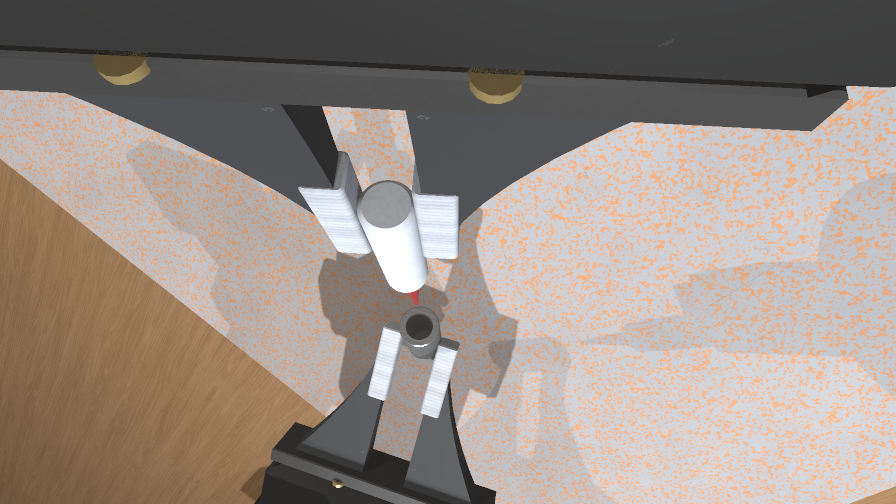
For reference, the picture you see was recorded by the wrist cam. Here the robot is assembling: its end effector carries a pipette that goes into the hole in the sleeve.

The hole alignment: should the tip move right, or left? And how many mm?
left, 0.4 mm
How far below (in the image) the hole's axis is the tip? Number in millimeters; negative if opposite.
-3.7
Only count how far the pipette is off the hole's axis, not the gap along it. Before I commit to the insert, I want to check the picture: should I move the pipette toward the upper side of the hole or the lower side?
Move it toward the lower side in the picture.
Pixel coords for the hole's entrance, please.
(419, 326)
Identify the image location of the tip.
(416, 303)
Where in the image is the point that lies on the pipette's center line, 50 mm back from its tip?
(401, 254)
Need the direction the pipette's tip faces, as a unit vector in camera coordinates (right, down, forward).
[0.01, 0.32, 0.95]
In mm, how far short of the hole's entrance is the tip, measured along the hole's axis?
Can't tell exactly when looking along the axis: probably 5 to 25 mm. A look from the side would settle it.
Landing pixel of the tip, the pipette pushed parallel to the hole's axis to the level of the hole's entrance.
(420, 316)
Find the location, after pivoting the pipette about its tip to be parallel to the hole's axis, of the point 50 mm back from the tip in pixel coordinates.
(401, 254)
